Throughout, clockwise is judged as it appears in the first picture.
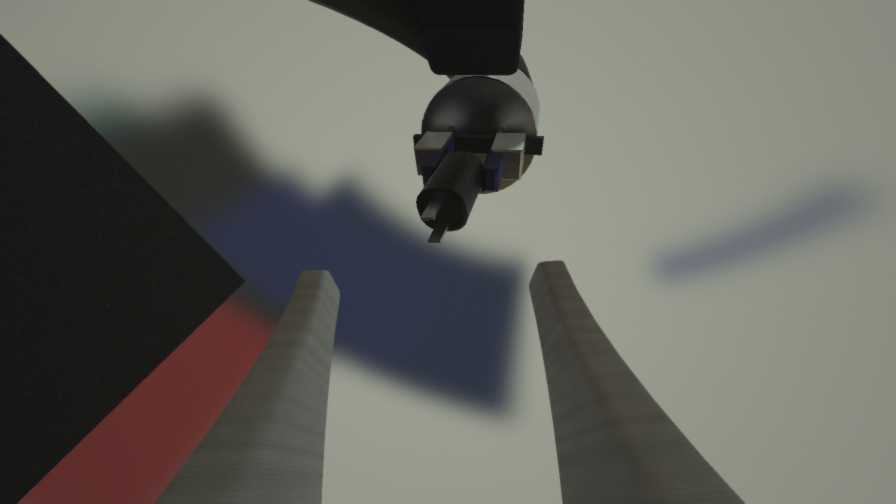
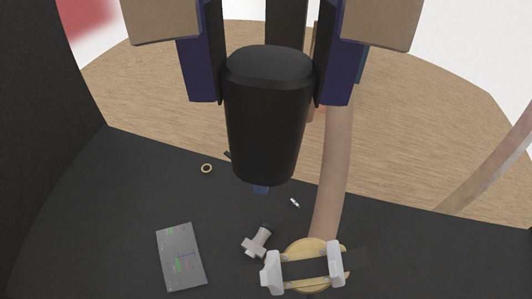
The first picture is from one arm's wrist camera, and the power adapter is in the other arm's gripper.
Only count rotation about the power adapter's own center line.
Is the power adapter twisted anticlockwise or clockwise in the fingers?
Anticlockwise

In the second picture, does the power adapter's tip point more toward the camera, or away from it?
Away
